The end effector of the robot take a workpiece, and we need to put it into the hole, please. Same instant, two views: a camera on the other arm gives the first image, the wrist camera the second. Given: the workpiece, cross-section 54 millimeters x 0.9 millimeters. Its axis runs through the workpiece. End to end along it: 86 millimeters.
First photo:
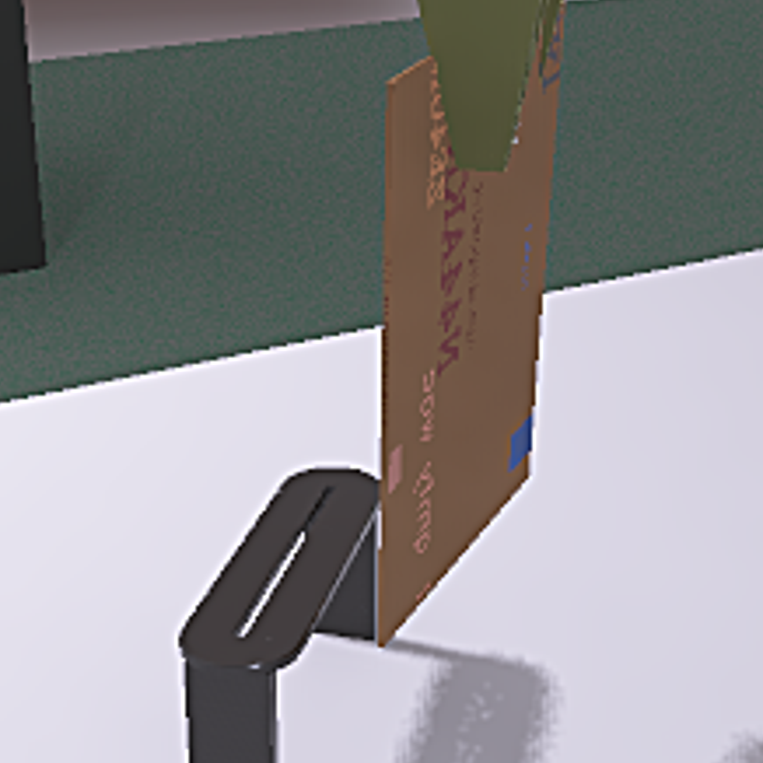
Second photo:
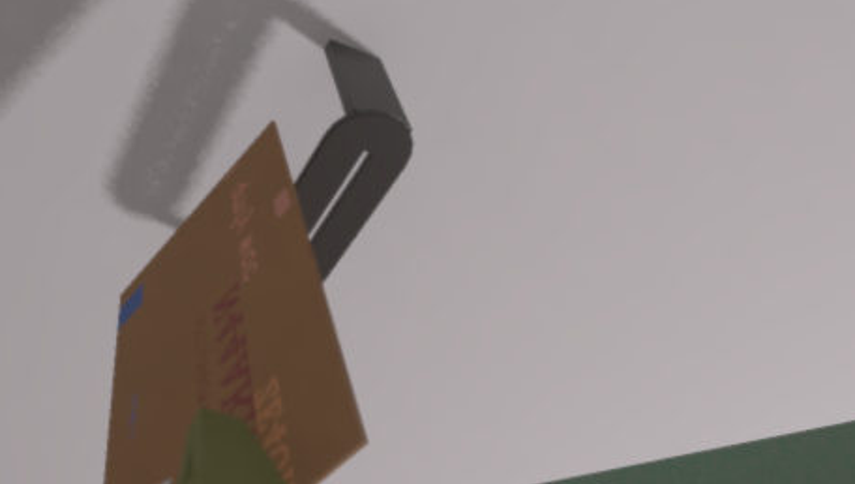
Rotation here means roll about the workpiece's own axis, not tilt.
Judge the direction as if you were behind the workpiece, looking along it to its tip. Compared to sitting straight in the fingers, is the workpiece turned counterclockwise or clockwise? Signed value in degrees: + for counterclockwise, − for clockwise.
-15

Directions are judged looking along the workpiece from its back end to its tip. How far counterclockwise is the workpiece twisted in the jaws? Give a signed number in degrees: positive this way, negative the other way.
-15
